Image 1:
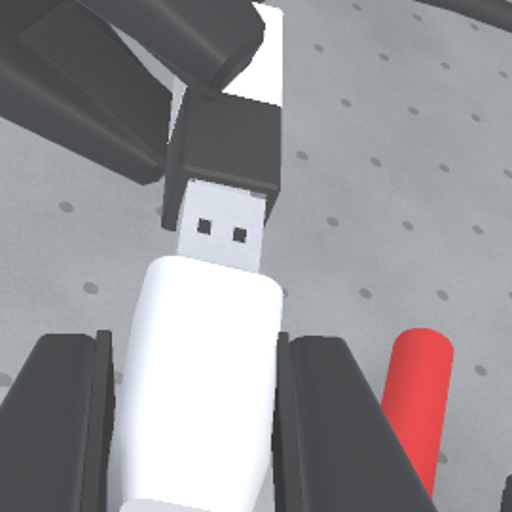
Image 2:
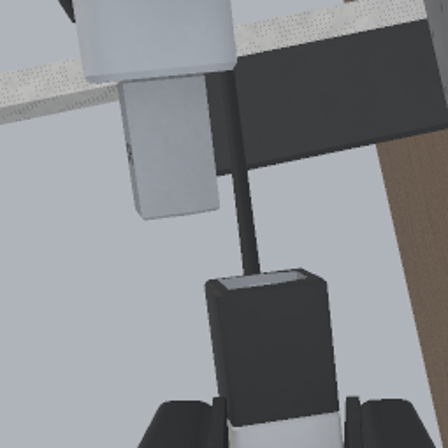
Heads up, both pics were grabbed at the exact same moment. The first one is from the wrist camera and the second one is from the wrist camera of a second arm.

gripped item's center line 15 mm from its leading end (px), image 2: (155, 41)
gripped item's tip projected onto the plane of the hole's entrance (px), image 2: (188, 291)
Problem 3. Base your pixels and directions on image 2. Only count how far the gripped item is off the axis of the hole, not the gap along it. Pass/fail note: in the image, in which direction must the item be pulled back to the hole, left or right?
Right
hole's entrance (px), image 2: (262, 279)
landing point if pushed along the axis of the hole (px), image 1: (221, 160)
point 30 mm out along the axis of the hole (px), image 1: (207, 440)
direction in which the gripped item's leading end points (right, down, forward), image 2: [0.09, 0.94, 0.33]
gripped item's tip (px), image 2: (177, 211)
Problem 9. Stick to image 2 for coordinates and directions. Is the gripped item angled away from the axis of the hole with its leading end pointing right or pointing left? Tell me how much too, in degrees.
0 degrees
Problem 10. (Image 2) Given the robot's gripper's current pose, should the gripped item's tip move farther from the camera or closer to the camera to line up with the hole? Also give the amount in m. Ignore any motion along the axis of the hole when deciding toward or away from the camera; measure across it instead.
farther, 0.003 m
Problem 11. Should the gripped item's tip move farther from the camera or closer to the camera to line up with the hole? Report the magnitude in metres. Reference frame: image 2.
farther, 0.003 m
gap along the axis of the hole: 0.008 m
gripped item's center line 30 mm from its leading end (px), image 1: (186, 463)
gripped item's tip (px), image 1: (219, 213)
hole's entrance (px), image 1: (219, 210)
